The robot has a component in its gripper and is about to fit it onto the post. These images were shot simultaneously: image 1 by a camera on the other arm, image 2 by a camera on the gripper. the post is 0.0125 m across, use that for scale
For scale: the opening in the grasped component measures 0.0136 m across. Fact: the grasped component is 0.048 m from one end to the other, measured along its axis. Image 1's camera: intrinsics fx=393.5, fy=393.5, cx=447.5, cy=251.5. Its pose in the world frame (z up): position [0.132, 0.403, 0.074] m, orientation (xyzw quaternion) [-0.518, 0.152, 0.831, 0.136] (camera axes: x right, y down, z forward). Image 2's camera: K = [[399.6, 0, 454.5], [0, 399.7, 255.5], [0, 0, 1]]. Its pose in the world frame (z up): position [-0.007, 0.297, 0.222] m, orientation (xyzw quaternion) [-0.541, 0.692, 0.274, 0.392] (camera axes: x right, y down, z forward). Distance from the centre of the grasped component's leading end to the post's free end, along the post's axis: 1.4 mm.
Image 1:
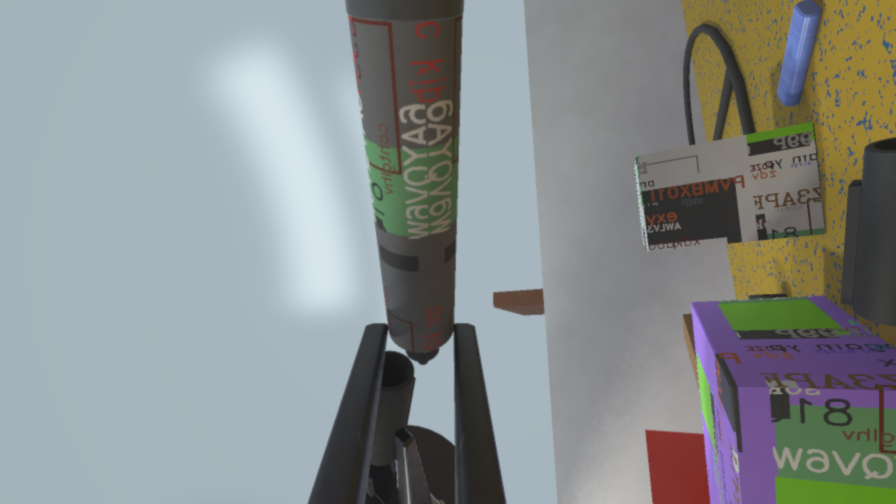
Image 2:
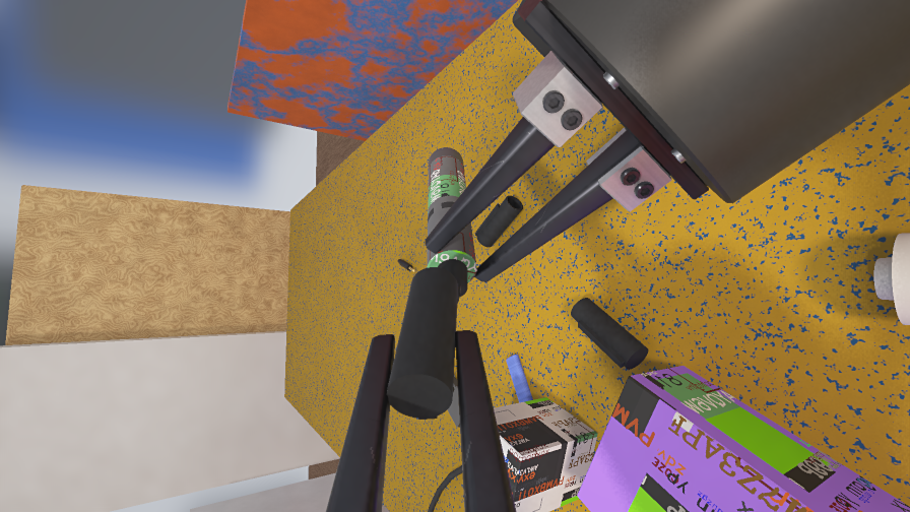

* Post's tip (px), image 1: (423, 360)
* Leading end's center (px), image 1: (389, 369)
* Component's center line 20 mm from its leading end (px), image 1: (385, 404)
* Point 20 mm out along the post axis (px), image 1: (424, 393)
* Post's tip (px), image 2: (453, 301)
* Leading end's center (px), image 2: (434, 286)
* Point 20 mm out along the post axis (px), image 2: (456, 344)
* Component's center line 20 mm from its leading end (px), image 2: (429, 324)
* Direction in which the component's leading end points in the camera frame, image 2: [0.04, -0.52, 0.85]
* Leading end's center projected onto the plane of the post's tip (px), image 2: (434, 283)
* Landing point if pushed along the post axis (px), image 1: (389, 367)
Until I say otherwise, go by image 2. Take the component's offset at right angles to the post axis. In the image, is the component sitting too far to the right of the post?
No
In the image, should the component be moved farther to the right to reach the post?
Yes
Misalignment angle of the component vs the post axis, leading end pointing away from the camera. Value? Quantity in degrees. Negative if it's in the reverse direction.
+8
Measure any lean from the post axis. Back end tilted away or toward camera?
toward
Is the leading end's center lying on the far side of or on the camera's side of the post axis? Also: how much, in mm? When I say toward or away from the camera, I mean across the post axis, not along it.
9.2 mm to the camera's side
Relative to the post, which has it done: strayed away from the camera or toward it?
toward
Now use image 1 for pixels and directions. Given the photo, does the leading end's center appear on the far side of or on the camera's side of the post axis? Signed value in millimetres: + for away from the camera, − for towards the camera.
-0.9
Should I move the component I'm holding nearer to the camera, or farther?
I should move it farther.
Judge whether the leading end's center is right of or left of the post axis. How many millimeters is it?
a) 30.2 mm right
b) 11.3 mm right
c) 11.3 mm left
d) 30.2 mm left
c
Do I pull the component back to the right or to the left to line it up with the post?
right
